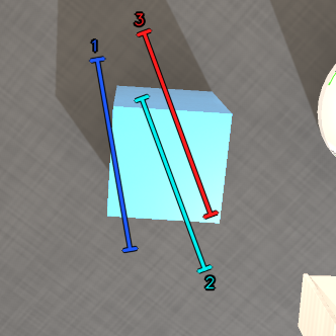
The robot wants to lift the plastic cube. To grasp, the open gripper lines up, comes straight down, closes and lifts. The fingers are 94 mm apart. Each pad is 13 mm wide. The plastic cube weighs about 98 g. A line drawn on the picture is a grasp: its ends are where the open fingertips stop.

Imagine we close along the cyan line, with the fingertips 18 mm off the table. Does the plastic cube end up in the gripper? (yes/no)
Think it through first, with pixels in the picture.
Open fingertips: (141, 98) and (204, 269)
Way in: a finger hits the plastic cube at (154, 108).
Answer: no
